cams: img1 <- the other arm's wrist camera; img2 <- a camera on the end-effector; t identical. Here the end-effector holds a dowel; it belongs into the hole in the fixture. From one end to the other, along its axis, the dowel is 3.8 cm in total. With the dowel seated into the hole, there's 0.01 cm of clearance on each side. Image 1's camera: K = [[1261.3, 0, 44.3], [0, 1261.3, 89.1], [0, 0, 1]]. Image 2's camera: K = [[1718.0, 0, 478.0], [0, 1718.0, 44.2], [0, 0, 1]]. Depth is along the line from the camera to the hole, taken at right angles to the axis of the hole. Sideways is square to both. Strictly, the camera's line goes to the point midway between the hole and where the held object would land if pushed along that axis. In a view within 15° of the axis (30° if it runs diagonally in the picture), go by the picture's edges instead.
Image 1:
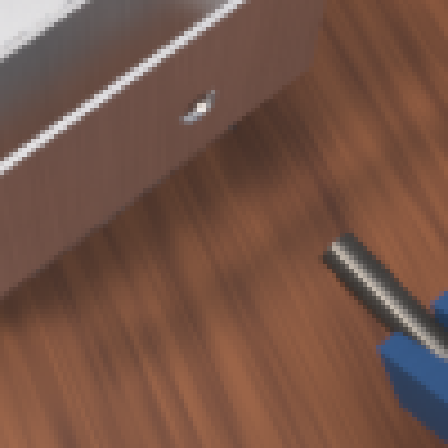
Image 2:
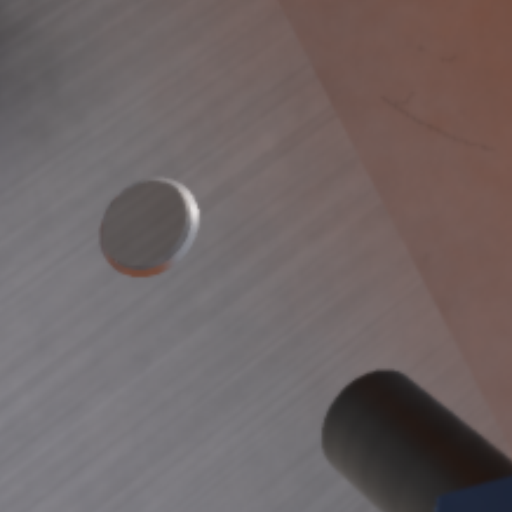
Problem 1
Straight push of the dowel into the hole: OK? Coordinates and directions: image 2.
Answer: Yes. It's lined up and straight, so slide it straight in.
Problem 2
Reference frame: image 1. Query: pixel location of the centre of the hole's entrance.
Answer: (199, 107)
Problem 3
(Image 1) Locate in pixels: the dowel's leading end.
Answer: (335, 246)
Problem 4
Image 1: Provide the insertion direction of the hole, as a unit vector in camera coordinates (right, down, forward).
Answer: [-0.60, -0.67, 0.43]
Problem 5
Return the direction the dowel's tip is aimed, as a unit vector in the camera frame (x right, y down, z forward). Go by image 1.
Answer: [-0.61, -0.67, 0.43]
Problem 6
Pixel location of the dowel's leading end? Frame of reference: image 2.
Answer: (372, 423)
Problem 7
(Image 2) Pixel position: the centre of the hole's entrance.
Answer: (149, 227)
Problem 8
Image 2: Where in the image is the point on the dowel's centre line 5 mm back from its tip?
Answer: (411, 457)
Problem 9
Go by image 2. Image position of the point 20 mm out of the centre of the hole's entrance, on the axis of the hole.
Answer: (257, 321)
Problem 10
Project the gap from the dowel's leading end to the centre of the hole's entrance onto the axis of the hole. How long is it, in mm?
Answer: 37 mm
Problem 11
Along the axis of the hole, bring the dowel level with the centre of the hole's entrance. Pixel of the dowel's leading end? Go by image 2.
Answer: (149, 227)
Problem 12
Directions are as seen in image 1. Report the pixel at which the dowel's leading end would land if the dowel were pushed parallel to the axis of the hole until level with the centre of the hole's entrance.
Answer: (199, 107)
